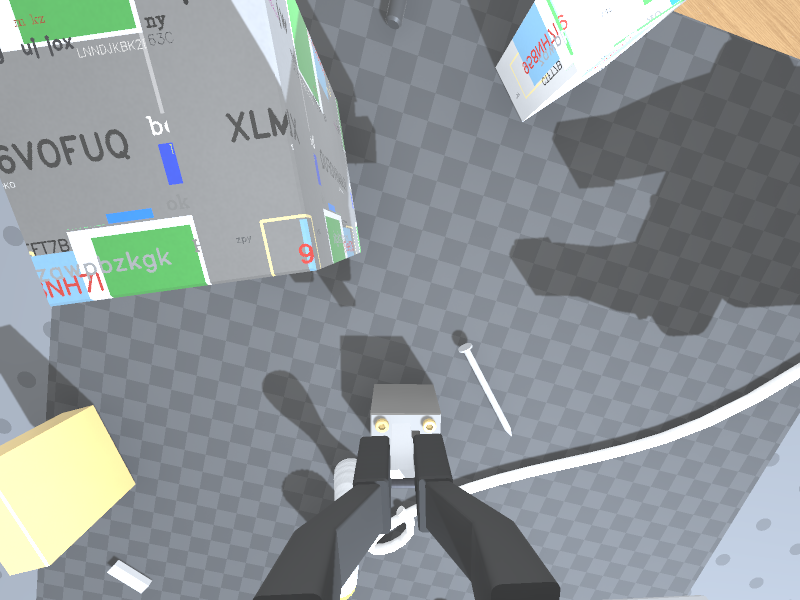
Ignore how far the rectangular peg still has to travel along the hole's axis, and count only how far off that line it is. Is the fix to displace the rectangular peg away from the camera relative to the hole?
Yes
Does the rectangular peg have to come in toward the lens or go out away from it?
out
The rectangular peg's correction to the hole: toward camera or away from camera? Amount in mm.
Away from camera, 14 mm.
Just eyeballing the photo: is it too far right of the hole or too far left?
It's too far left.
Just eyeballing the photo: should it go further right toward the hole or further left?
It should go further right.
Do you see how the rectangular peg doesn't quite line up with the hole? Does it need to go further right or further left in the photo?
It needs to go further right.
